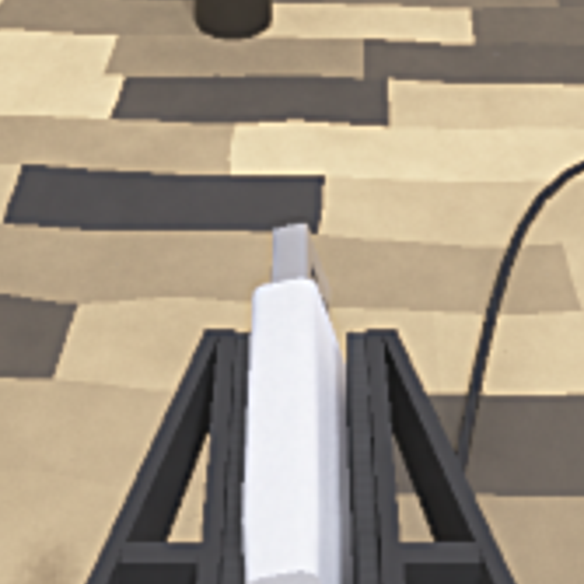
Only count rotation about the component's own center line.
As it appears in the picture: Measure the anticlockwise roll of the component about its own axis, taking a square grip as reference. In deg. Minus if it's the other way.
16
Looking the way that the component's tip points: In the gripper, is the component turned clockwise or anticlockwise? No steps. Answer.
anticlockwise
